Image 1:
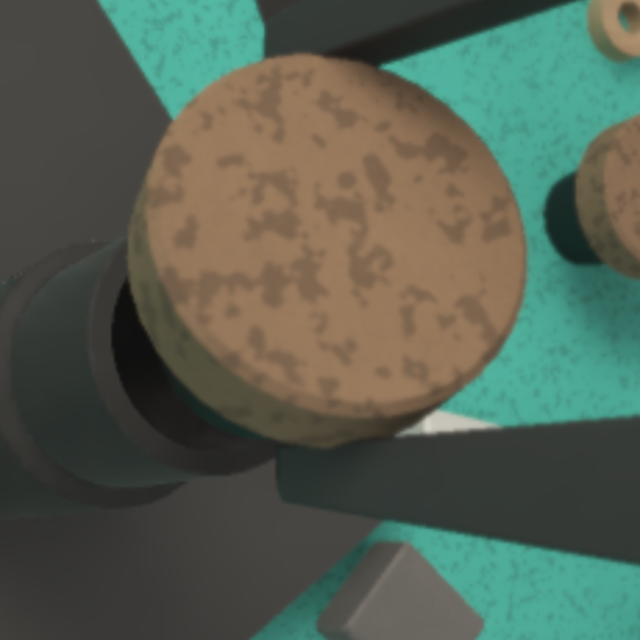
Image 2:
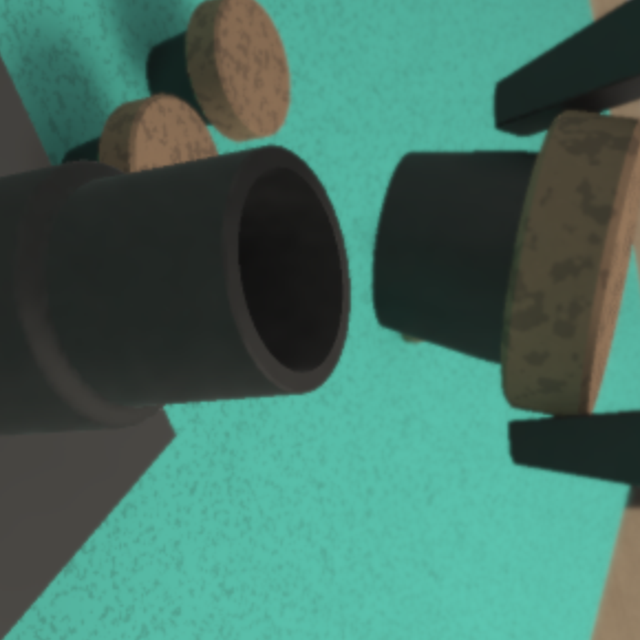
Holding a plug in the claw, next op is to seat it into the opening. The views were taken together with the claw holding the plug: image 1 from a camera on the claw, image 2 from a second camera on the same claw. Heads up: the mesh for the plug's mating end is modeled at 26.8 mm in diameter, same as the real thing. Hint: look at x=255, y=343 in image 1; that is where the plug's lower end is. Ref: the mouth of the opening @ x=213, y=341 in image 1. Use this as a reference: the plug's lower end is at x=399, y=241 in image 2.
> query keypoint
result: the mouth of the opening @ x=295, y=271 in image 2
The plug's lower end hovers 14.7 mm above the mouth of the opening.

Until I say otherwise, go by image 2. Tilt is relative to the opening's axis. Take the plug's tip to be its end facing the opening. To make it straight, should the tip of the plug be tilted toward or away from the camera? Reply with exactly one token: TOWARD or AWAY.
AWAY
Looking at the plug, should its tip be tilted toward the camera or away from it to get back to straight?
away
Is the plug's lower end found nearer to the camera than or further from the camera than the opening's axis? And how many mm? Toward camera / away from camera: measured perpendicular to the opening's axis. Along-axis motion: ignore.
2.8 mm further
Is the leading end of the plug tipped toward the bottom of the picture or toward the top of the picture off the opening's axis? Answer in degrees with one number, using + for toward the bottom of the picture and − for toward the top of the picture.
-16
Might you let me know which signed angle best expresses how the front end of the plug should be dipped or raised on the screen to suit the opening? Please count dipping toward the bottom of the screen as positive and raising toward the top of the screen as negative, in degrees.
+16°
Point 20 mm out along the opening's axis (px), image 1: x=296, y=314
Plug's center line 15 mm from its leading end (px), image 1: x=298, y=286
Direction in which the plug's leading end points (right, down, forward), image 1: [-0.18, 0.28, 0.94]
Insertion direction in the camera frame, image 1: [-0.39, 0.04, 0.92]
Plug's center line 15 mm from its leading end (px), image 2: x=511, y=259
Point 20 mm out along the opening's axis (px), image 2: x=430, y=252
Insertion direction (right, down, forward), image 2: [-0.89, 0.04, 0.45]
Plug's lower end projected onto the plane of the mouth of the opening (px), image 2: x=302, y=255
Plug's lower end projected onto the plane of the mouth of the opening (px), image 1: x=197, y=361
